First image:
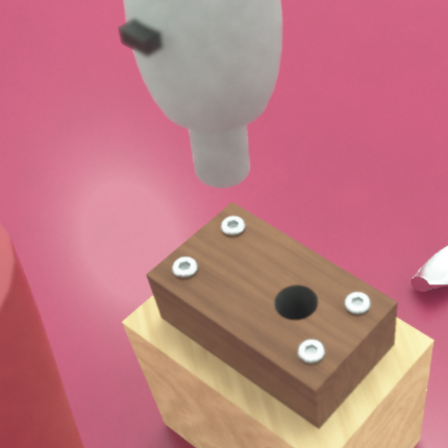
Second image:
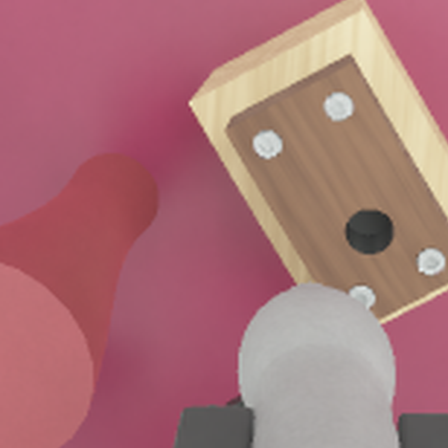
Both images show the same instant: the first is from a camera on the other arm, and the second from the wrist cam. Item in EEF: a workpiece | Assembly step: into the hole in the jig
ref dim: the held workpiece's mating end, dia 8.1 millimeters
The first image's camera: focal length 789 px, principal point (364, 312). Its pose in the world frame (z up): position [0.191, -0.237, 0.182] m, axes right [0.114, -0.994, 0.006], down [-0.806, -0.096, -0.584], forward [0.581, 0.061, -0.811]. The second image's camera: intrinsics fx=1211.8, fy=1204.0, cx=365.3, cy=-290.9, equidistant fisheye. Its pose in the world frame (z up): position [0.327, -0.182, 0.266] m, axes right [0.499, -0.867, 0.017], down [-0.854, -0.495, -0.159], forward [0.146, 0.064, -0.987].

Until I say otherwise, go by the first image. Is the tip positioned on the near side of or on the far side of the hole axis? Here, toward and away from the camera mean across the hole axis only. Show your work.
The first image: tip at (222, 170), hole at (296, 302)
The second image: tip at (309, 307), hole at (369, 231)
Let g be the gap along the axis, d the offset away from the first image's camera, and s the offset to the right in the first image
s ≈ -8.9 mm
In the first image it looks 20.7 mm out along the axis: 0.6 g + 0.8 d + 0.04 s = 20.7
In the second image it looks 10.6 mm out along the axis: 0.27 g - 0.92 d + 0.28 s = 10.6
Solving: g = 38.9 mm, d = -2.8 mm
Answer: near side

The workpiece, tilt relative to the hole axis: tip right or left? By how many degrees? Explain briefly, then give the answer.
Tip at (222, 170)
20 mm back along its center line: (209, 52)
If it were straight, that would be at (200, 55)
The difference has a component of 8.7 px right
At about 7.88 px/mm, that's 8.7 / 7.88 = 1.1 mm
Its tail end leans asin(1.1 / 20) = 3° that way, so its tip points left
Answer: 3 degrees left
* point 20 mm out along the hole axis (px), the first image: (288, 233)
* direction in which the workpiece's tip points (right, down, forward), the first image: [-0.05, 0.62, 0.79]
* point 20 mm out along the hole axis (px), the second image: (372, 265)
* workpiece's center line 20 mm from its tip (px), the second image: (314, 355)
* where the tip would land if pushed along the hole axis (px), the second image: (315, 235)
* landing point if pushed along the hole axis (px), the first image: (251, 320)
